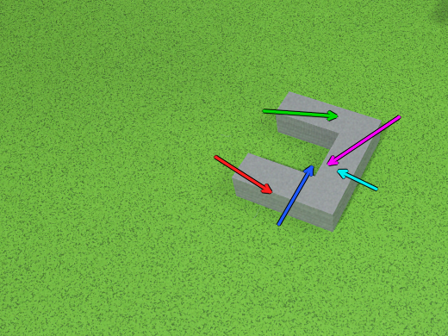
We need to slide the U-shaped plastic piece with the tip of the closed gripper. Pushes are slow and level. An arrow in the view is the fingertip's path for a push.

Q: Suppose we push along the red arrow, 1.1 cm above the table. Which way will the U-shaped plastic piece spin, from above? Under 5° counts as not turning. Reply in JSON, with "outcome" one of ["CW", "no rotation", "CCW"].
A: {"outcome": "CCW"}
